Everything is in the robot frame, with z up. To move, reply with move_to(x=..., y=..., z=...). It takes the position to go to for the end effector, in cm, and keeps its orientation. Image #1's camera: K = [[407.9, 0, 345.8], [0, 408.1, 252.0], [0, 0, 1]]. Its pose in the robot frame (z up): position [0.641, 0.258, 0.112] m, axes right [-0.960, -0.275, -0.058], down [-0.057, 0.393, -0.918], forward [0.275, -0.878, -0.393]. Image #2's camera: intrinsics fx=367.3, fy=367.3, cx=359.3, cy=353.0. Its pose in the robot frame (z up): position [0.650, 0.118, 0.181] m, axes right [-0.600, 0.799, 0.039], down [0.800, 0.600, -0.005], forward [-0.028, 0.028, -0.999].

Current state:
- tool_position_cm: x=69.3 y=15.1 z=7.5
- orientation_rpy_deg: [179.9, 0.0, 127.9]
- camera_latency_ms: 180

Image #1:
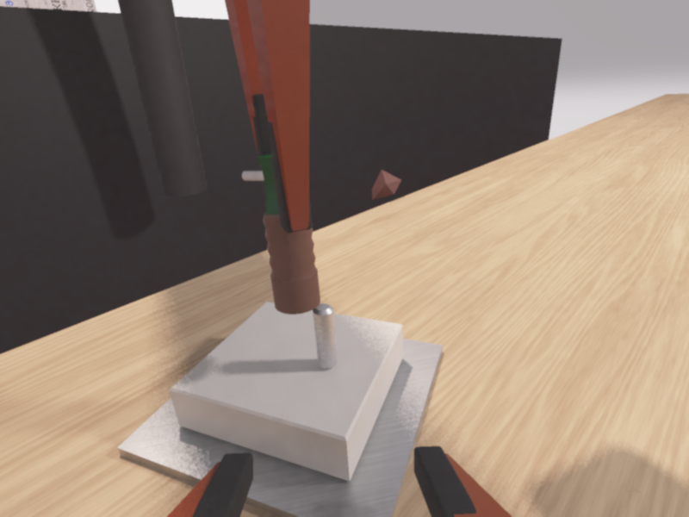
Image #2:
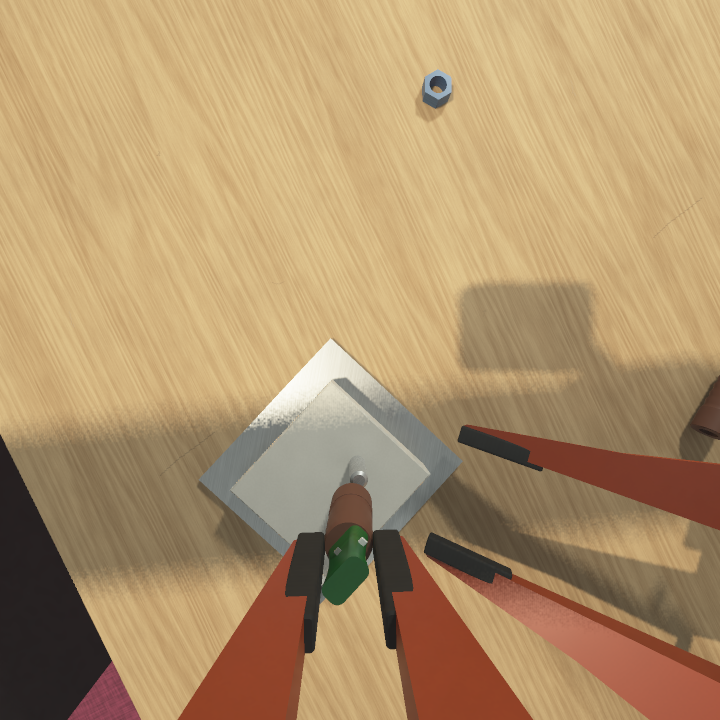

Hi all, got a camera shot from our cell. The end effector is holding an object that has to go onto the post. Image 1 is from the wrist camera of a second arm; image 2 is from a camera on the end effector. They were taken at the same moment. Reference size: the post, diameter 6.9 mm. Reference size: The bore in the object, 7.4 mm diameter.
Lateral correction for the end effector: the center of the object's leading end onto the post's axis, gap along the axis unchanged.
move_to(x=68.5, y=14.9, z=7.5)

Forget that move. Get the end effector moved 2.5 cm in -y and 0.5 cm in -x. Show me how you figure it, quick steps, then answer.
Now at x=69.3 y=15.1 z=7.5
Move by x=-0.5 y=-2.5 z=0.0
x: 69.3 - 0.5 = 68.8
y: 15.1 - 2.5 = 12.6
z: 7.5 + 0.0 = 7.5
Answer: move_to(x=68.8, y=12.6, z=7.5)
